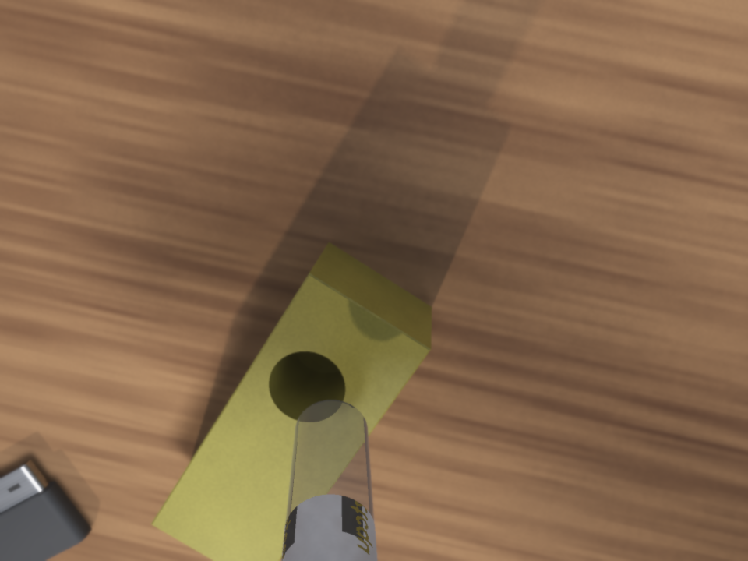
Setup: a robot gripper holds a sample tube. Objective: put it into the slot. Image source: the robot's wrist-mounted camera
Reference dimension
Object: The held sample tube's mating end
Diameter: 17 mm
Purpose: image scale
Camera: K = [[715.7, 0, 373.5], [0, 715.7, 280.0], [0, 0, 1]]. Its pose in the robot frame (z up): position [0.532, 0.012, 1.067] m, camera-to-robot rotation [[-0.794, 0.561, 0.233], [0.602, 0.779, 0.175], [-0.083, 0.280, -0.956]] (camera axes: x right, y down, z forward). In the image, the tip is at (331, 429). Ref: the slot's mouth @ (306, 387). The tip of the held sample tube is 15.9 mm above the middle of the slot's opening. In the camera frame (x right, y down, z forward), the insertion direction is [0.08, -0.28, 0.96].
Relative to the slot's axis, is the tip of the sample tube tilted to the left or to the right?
Left

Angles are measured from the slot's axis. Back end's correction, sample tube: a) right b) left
b

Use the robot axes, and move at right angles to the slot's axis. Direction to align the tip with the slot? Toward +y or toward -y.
-y

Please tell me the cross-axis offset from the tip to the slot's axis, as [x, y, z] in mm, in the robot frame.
[4.9, -7.7, 0.0]

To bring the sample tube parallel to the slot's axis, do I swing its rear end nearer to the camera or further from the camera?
Nearer

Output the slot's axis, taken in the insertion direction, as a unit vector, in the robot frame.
[0.00, 0.00, -1.00]

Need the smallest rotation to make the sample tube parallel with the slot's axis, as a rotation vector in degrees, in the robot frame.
[8, 3, 0]
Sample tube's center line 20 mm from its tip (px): (330, 482)
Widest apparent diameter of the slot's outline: 78 px
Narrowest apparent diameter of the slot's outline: 70 px
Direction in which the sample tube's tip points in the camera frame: [-0.05, -0.35, 0.93]
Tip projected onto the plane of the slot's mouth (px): (340, 399)
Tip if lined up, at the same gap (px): (295, 416)
